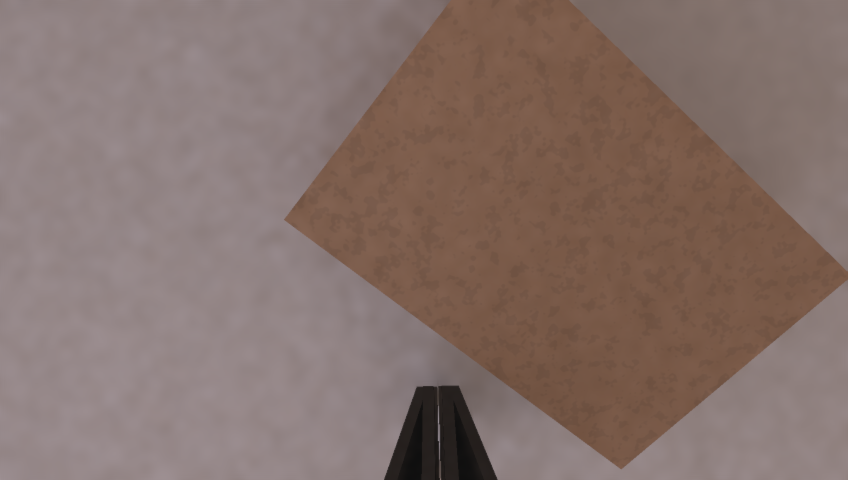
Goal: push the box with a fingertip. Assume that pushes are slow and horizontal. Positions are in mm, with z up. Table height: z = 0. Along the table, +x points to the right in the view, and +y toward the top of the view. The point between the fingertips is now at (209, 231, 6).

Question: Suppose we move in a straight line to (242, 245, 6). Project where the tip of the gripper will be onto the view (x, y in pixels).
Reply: (603, 356)

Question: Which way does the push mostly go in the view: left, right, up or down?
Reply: right

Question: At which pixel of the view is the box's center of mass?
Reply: (555, 228)

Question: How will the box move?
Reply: It slides, and turns counterclockwise by about 25° (seen from above).
